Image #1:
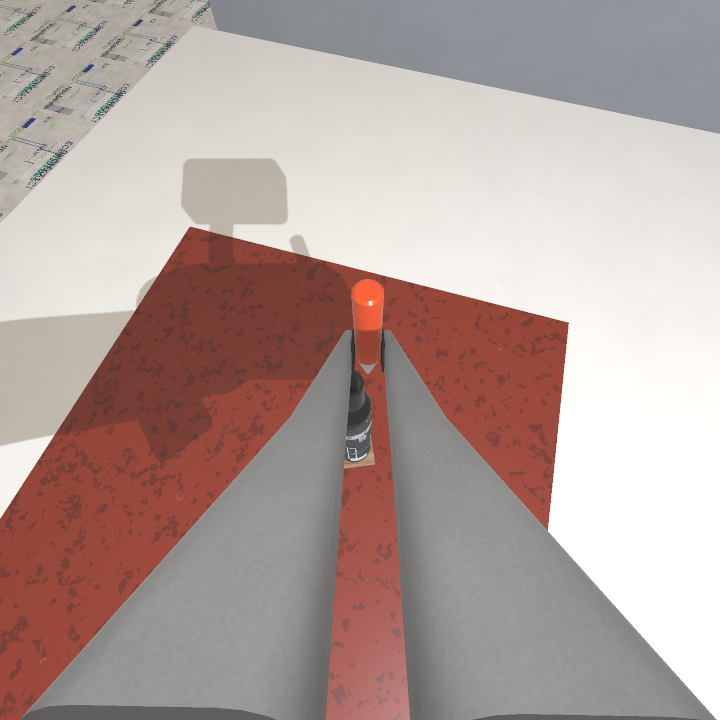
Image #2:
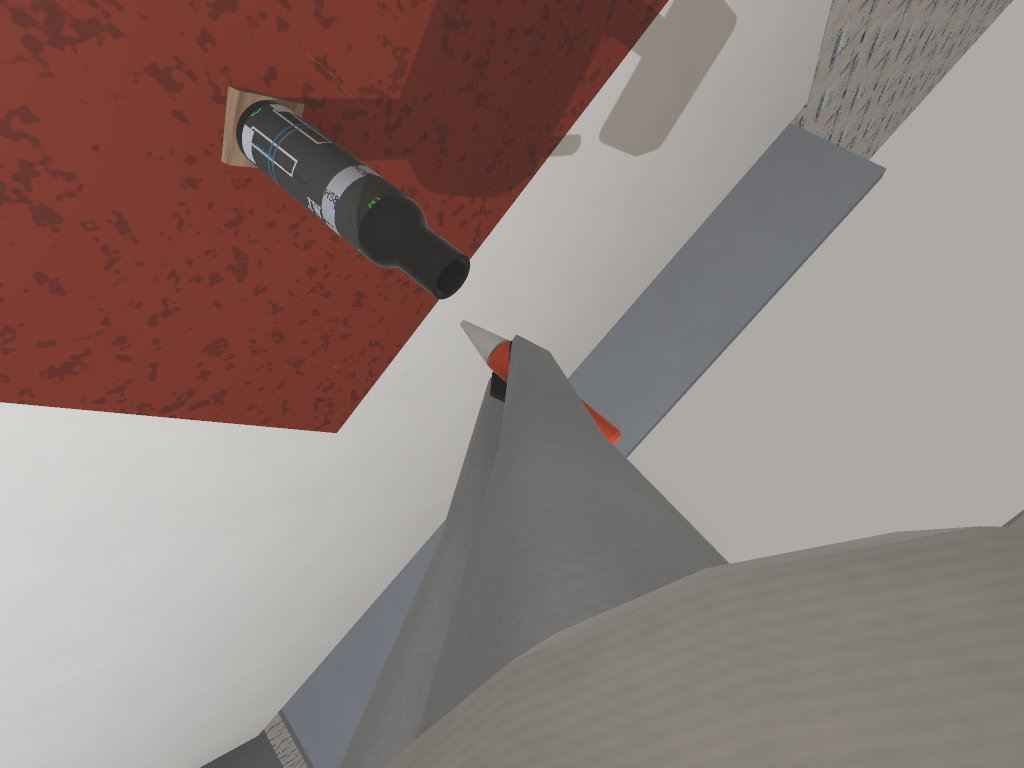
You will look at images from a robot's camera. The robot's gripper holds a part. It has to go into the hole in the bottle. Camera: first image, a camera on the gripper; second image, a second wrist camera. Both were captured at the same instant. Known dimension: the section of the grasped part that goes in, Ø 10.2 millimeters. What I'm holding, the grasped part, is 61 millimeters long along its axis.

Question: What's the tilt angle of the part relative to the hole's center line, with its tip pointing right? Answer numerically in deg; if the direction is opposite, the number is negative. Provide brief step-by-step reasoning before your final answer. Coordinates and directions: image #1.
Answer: Tip at (368, 371)
50 mm back along its center line: (367, 310)
If it were straight, that would be at (368, 305)
The difference has a component of 0.8 px left
At about 2.86 px/mm, that's 0.8 / 2.86 = 0.3 mm
Its back end leans asin(0.3 / 50) = 0° that way
Answer: 0
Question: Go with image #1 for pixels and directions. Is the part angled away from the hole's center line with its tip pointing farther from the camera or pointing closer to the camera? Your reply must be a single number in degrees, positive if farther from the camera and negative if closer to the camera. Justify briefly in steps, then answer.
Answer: If it were straight, the part would be seen about 28° from end-on
It's seen about 25° from end-on
Its back end leans 28 - 25 = 3° closer to the camera, so its tip points farther from the camera
Answer: 3
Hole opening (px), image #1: (347, 383)
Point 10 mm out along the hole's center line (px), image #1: (346, 374)
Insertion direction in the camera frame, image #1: [0.02, 0.49, 0.87]
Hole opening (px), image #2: (451, 277)
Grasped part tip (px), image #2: (462, 322)
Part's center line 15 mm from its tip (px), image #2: (494, 350)
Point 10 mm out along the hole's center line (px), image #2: (473, 294)
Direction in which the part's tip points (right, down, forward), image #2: [-0.70, -0.61, 0.36]
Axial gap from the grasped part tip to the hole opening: 10.4 mm
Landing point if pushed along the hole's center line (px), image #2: (440, 304)
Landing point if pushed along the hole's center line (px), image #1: (368, 381)
